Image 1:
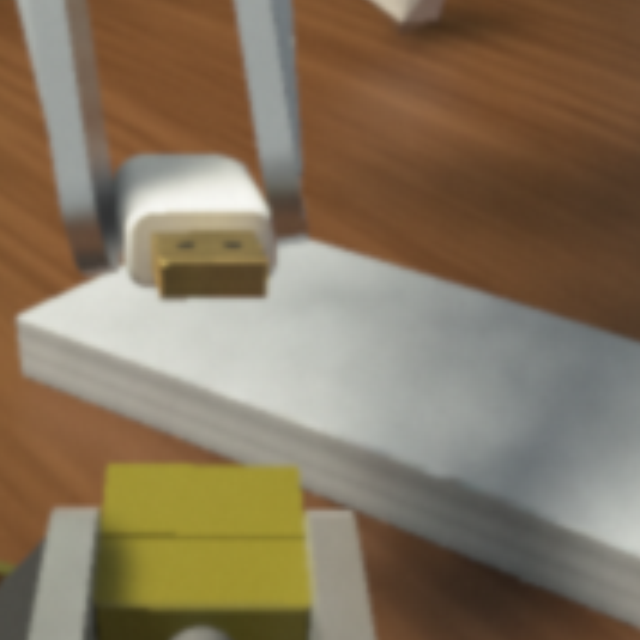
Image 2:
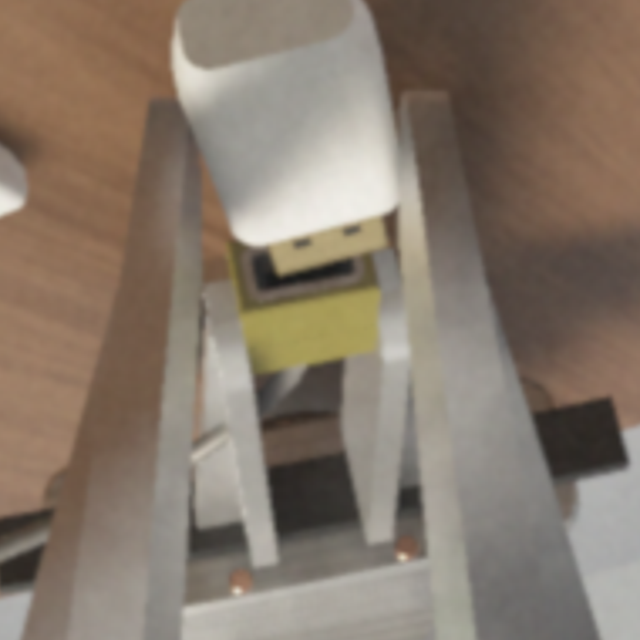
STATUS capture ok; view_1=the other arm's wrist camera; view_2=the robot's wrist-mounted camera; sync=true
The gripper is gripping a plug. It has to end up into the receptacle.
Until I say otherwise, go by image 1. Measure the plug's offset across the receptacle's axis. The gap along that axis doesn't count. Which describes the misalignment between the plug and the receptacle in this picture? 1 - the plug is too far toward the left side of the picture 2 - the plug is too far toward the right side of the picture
2
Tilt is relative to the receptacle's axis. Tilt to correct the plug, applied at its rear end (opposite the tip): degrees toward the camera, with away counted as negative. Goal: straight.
5°
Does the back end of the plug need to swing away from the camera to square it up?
No
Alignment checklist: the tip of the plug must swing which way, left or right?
left
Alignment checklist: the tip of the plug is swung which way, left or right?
right
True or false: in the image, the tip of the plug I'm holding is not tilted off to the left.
True
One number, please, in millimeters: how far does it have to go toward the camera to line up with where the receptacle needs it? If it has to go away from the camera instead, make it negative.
-10.8 mm
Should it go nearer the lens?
No
